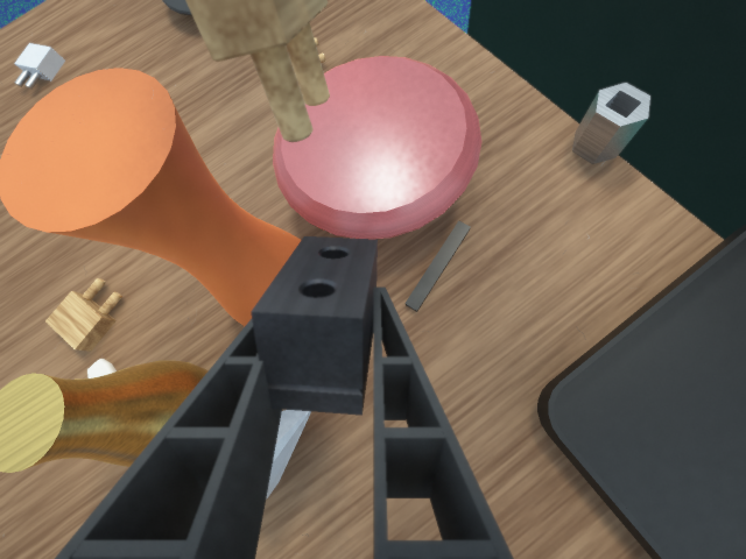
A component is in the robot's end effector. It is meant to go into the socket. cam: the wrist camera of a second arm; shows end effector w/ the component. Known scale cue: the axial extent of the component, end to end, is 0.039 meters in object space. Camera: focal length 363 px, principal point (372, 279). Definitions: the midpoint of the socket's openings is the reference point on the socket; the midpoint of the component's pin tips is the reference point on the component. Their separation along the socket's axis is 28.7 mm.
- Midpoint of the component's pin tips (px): (309, 117)
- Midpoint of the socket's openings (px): (327, 268)
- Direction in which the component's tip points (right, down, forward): [0.21, 0.71, 0.68]
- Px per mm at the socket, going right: 4.7
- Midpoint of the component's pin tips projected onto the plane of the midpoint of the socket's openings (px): (317, 252)

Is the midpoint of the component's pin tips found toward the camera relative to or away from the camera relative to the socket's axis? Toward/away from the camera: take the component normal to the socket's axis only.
Away

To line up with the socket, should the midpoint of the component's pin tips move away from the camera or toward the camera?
Toward

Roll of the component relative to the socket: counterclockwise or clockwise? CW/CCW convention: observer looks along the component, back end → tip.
Clockwise

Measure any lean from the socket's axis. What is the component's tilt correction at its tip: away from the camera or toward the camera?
The tip needs 14° toward the camera.

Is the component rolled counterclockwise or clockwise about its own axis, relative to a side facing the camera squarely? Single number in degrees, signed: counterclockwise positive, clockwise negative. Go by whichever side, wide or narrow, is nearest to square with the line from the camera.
-19
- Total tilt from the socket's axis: 21°
